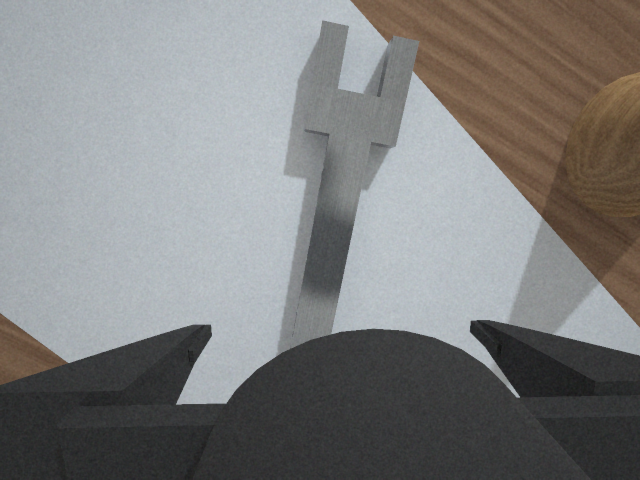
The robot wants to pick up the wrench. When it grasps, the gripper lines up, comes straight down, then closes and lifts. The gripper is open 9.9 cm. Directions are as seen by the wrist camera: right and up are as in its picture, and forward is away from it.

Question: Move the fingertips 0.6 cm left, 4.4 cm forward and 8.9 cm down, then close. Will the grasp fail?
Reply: Yes

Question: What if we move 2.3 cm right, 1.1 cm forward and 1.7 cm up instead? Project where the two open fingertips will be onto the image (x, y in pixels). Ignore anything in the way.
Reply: (277, 282) and (513, 279)

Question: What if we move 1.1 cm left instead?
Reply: (183, 329) and (441, 325)

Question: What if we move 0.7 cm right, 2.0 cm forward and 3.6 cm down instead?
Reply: (242, 397) and (463, 393)

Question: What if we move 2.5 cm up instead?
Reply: (211, 264) and (469, 261)

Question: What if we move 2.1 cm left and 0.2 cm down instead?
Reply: (157, 336) and (415, 331)
